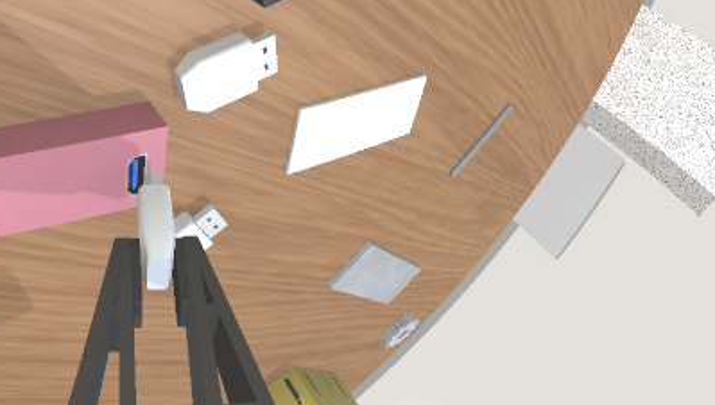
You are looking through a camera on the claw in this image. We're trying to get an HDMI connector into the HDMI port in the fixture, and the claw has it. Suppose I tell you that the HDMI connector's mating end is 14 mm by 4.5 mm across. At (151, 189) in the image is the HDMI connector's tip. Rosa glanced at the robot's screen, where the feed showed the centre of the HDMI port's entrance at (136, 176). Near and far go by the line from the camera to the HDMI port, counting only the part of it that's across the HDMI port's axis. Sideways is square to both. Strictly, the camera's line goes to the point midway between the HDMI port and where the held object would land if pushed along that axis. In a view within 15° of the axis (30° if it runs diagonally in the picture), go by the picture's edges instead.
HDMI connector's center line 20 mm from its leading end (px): (155, 237)
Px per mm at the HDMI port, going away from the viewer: 2.4
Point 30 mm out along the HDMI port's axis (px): (177, 246)
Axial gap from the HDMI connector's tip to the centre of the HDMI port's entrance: 4.1 mm
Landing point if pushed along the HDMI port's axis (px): (146, 180)
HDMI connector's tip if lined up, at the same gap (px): (141, 184)
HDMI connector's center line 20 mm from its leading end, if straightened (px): (179, 235)
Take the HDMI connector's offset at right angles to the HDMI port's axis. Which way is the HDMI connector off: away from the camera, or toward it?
away
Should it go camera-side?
Yes.
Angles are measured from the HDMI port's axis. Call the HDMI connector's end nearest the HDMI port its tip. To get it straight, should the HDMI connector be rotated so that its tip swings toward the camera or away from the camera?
Toward the camera
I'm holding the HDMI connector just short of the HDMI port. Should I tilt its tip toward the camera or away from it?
Toward the camera.
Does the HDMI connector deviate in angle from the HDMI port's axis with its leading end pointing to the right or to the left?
Right
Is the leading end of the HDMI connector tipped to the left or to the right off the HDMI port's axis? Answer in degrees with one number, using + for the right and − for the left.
16
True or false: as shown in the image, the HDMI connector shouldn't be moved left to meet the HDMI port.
False
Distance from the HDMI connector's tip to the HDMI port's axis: 4.4 mm
